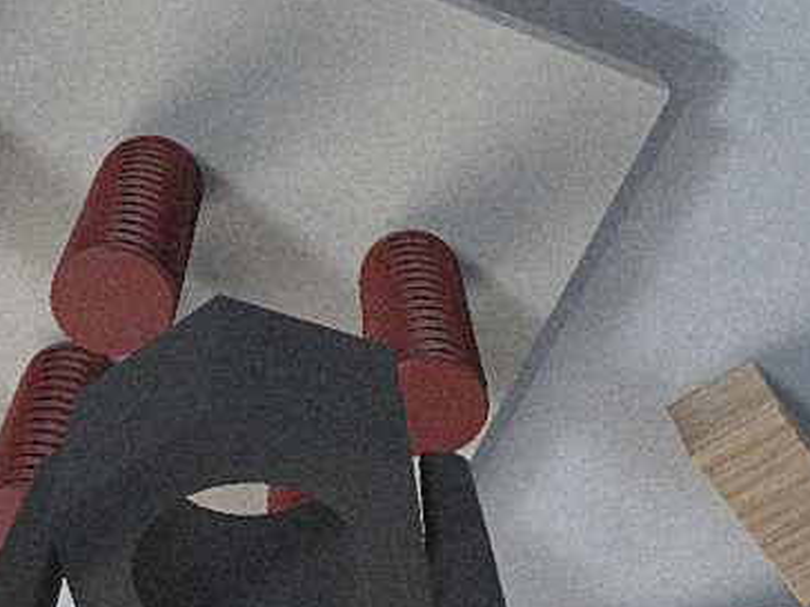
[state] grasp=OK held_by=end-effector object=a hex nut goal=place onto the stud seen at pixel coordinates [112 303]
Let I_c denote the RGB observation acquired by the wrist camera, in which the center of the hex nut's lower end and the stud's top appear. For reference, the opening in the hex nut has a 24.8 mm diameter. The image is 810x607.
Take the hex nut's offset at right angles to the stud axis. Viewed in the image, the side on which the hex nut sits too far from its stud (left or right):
Right
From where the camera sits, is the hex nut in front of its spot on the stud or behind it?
in front
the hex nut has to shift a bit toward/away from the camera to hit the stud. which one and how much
away, 25.7 mm
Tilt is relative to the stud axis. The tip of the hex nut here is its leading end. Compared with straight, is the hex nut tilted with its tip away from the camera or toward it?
It's tilted with its tip toward the camera.
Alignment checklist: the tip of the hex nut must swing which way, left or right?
right
